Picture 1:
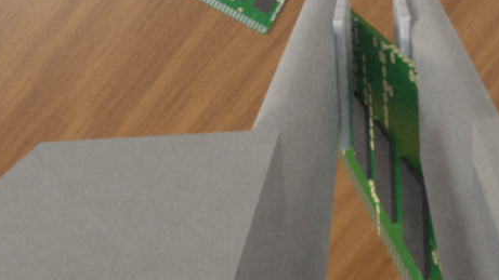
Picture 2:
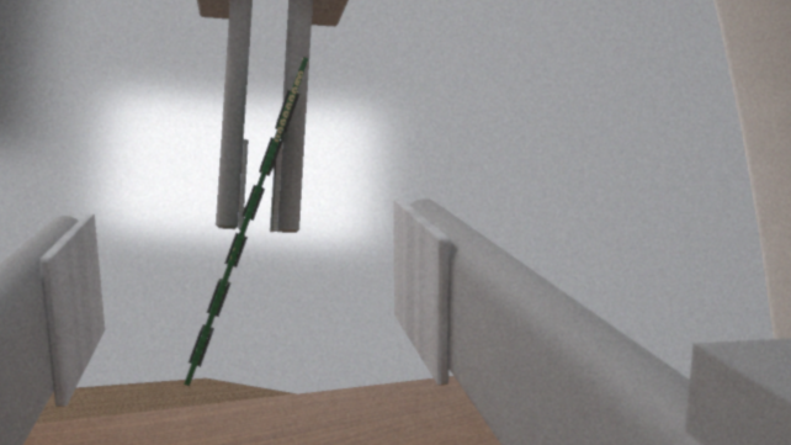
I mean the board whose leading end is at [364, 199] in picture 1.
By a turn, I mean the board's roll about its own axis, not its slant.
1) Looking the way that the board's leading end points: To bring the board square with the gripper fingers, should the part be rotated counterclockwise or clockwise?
Clockwise
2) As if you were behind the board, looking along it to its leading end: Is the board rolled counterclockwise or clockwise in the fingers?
Counterclockwise
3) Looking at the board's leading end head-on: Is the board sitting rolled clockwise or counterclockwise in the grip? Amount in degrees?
Clockwise, 16°
